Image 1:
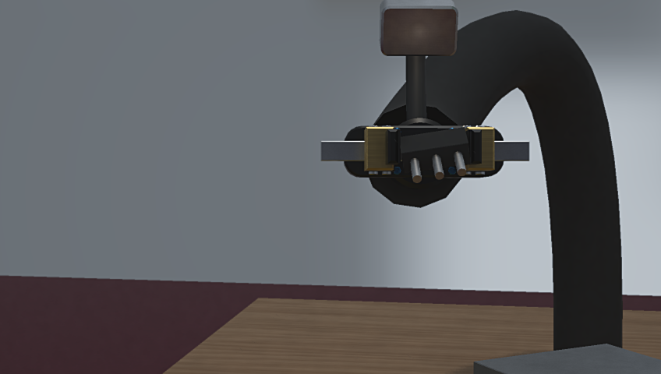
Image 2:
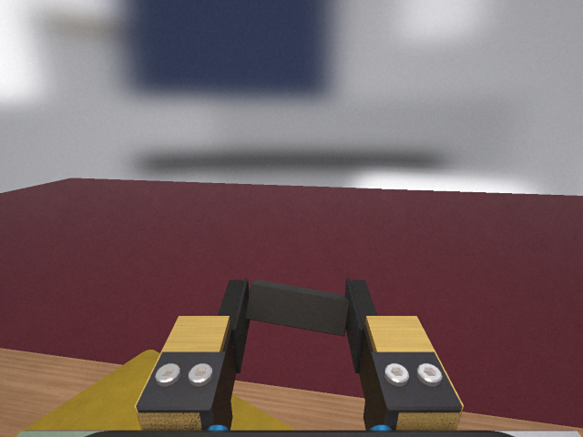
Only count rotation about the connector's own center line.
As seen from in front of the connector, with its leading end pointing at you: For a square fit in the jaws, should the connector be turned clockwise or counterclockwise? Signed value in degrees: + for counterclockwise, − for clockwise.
-10
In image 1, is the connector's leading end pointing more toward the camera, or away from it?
toward
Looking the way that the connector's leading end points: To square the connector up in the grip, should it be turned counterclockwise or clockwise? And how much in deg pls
counterclockwise, 10°
